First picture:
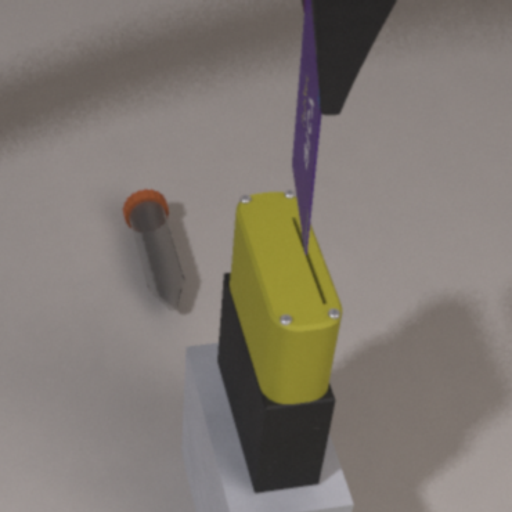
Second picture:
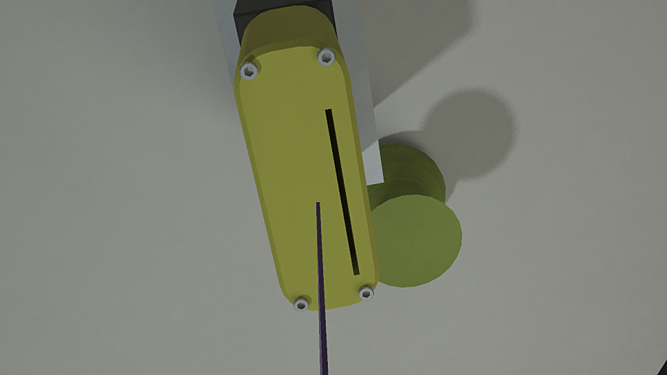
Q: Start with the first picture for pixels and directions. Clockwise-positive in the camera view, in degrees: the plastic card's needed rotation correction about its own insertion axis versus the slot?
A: -8.6°

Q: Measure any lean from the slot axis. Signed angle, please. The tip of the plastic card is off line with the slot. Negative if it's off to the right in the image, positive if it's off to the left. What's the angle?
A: -1.9°

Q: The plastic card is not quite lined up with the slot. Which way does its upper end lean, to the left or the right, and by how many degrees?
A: To the left, 1.9°

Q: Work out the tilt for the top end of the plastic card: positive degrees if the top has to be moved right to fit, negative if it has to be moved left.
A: +1.9°

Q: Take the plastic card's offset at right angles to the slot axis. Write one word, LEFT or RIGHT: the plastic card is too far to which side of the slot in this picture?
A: LEFT

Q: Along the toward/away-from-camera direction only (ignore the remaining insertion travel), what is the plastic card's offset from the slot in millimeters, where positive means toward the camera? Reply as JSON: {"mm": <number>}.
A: {"mm": 11.0}

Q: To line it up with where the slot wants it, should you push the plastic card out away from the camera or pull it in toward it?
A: Push out
